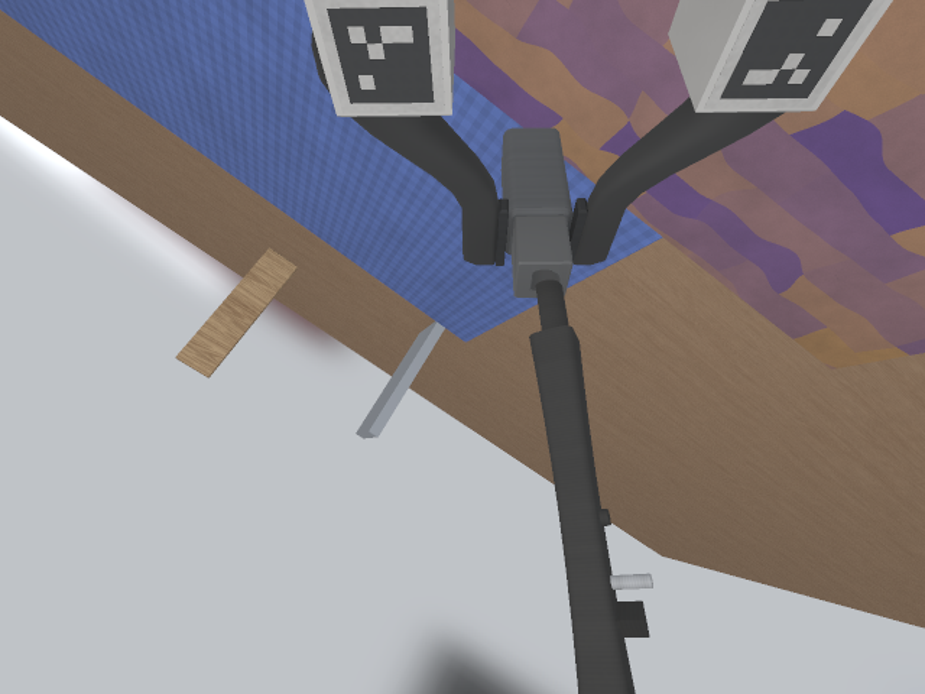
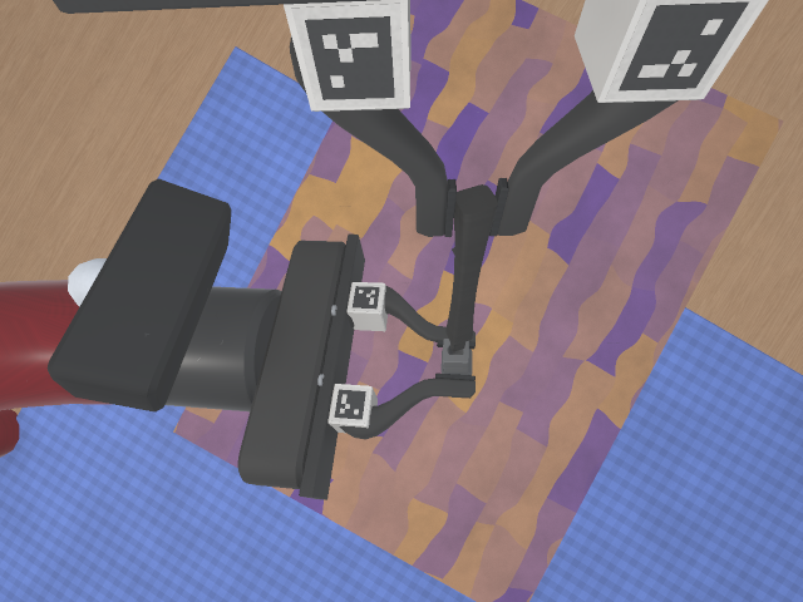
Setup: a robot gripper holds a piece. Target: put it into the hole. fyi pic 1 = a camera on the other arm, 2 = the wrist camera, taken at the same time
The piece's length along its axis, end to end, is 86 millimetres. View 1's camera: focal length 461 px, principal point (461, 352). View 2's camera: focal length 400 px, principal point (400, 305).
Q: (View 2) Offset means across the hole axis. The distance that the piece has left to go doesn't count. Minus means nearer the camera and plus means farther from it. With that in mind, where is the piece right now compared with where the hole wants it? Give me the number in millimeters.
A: +0.9 mm
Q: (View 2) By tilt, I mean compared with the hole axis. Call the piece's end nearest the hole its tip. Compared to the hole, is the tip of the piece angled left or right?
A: Left.
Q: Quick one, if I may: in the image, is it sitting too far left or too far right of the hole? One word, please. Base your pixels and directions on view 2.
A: right
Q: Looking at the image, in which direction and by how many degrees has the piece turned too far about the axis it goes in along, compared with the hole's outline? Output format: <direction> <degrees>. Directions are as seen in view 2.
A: counterclockwise 24
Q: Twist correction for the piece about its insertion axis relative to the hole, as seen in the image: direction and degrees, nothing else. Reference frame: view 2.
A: clockwise 24°
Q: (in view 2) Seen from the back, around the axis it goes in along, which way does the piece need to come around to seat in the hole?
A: Clockwise
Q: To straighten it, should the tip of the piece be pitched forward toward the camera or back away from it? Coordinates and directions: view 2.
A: The tip should be pitched back away from the camera.
